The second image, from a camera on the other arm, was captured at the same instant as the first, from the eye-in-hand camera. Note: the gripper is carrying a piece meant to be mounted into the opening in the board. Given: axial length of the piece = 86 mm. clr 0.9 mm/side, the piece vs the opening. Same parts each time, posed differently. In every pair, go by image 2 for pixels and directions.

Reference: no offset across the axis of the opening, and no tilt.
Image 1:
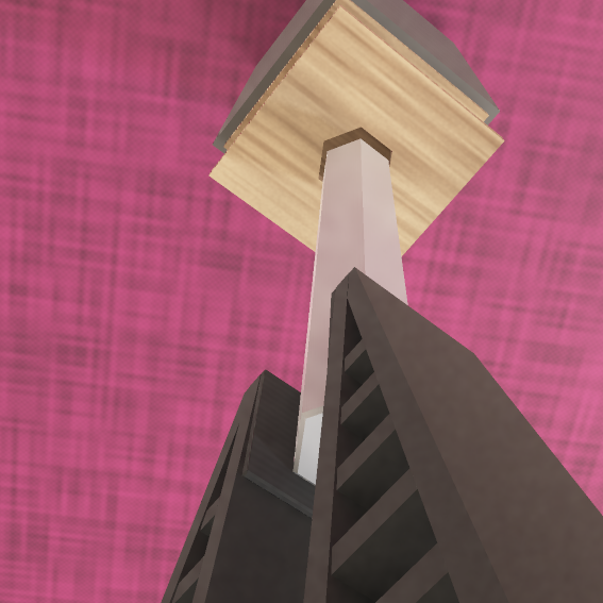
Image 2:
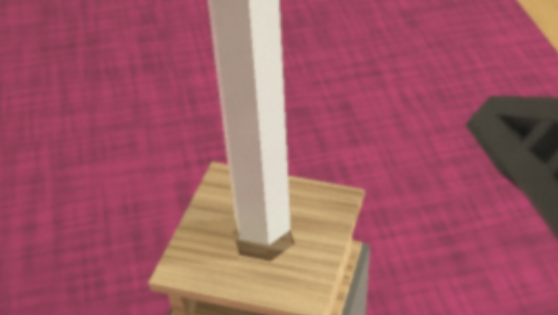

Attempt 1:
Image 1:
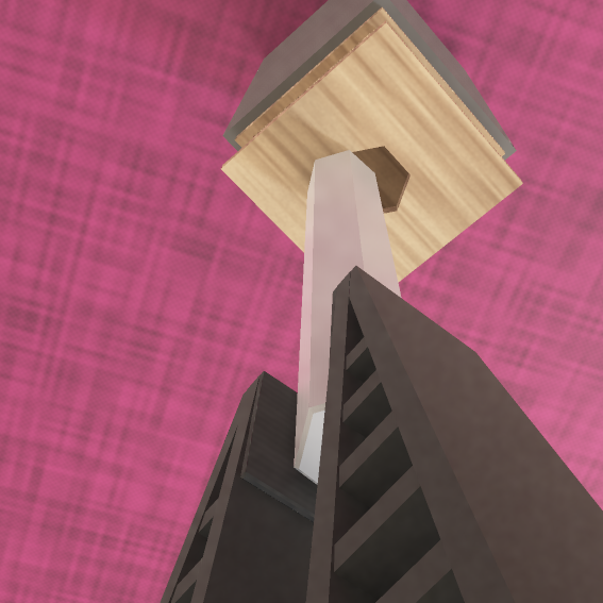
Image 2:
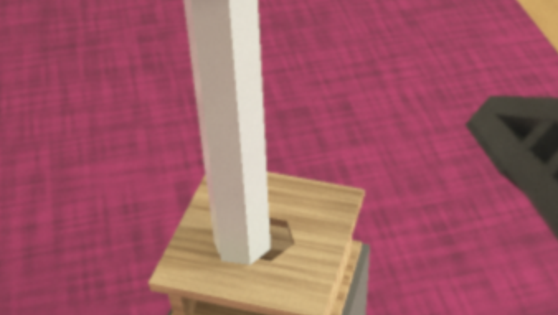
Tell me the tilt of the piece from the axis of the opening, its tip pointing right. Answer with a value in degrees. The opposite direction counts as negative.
-1

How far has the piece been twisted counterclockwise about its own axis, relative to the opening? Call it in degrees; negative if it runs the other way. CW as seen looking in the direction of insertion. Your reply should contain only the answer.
5

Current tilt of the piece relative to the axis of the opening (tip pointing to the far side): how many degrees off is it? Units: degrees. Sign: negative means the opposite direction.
-2

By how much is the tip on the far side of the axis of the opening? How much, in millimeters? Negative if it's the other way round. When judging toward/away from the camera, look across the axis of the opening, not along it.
-2

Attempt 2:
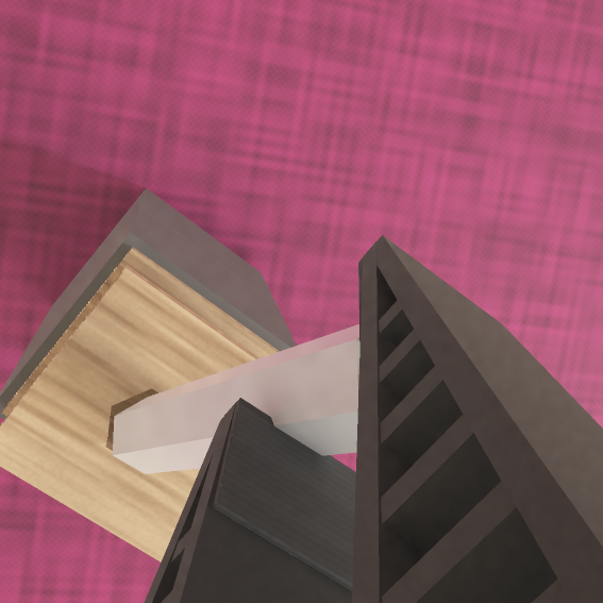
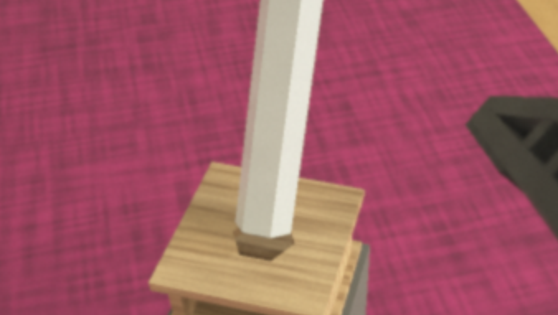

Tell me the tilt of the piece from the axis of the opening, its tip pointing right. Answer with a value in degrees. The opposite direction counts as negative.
-11

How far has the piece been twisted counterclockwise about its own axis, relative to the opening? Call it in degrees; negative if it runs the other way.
2

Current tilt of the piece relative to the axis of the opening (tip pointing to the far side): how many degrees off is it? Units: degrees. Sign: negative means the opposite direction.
-29

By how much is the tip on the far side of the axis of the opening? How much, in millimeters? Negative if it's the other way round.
0
